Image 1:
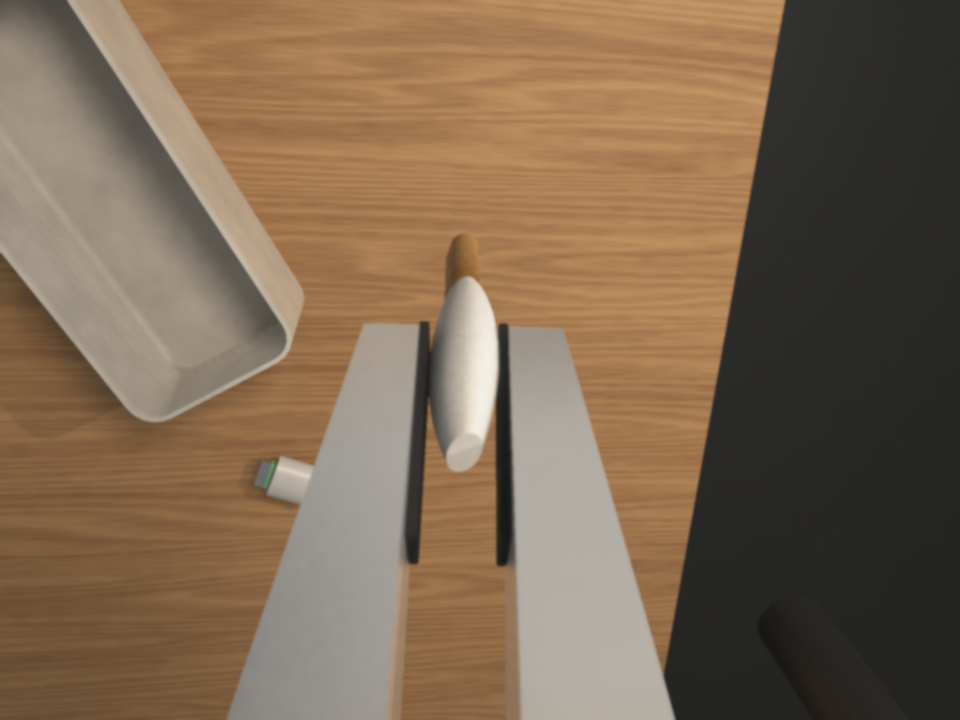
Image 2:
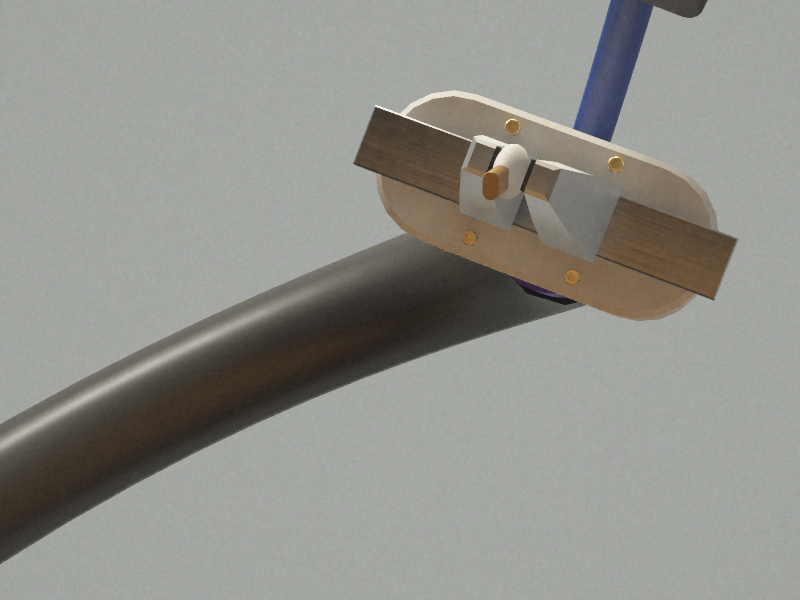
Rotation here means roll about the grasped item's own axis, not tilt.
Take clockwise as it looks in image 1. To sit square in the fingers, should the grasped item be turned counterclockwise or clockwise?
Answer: counterclockwise
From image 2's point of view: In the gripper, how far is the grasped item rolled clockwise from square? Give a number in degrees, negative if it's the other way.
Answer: -16.5
